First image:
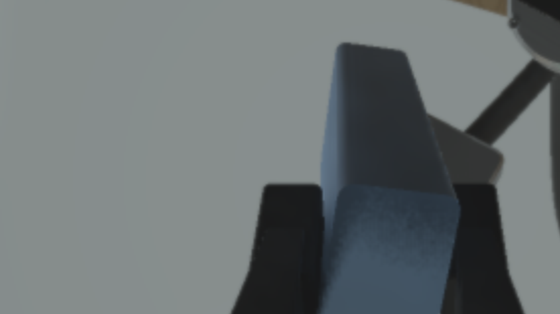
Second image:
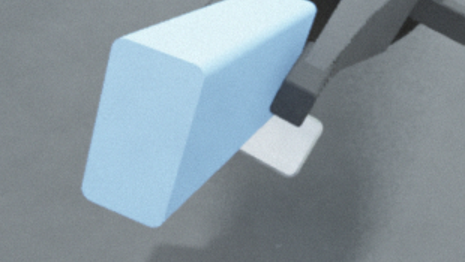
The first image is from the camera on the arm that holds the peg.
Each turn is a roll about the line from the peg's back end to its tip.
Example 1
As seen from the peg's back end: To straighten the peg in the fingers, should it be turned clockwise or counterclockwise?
counterclockwise

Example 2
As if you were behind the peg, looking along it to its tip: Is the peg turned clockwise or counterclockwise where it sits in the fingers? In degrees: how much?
clockwise, 8.8°

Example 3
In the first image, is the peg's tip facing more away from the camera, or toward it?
away

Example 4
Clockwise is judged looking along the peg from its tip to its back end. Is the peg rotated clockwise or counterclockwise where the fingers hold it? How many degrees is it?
counterclockwise, 8.8°
